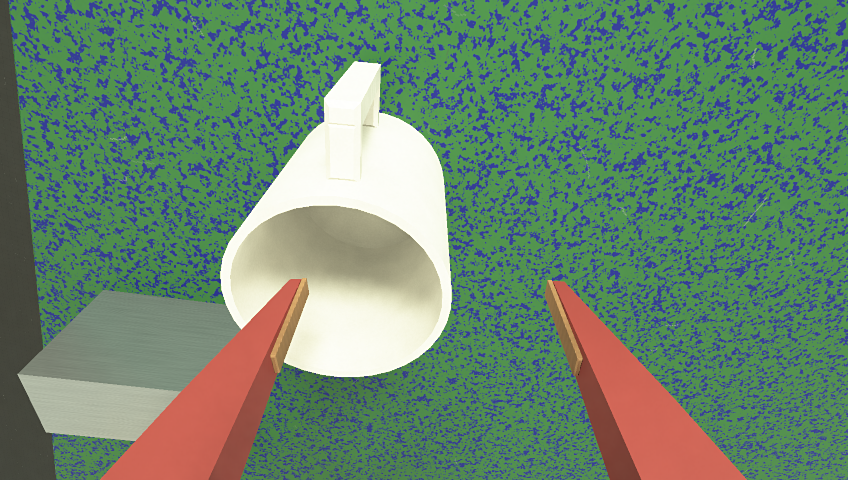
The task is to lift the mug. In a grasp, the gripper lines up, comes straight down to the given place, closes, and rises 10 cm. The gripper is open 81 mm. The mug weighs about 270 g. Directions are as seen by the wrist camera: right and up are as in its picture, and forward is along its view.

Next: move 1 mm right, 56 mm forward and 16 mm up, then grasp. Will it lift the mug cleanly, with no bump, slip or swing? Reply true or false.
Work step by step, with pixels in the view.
Open fingertips: (341, 238) and (513, 240)
Their height above the table: 57 mm
Way in: clear.
The fingers overlap it by 45 mm from their tips.
Width at the pads: 3 mm
Once gripped, the pads press on it head-on.
Weight: about 270 g
Center of mass: (358, 212), 41 mm horizontally from the middle of where it's gripped
The pads can hold that.
Answer: true
